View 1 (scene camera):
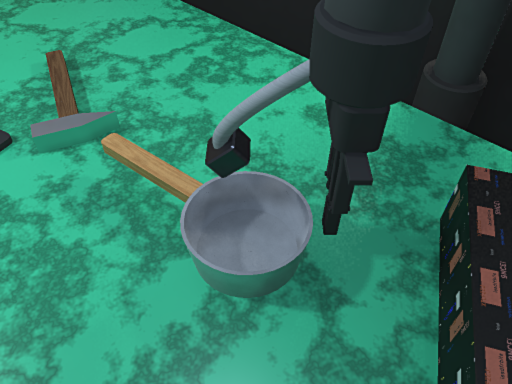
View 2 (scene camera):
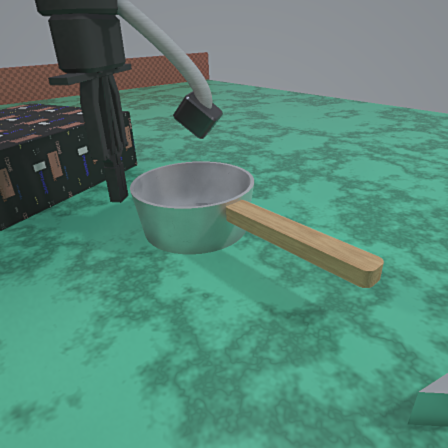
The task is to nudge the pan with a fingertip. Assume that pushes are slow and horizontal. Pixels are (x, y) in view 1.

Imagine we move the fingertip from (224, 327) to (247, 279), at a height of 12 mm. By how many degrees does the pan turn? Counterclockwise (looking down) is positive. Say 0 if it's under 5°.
11
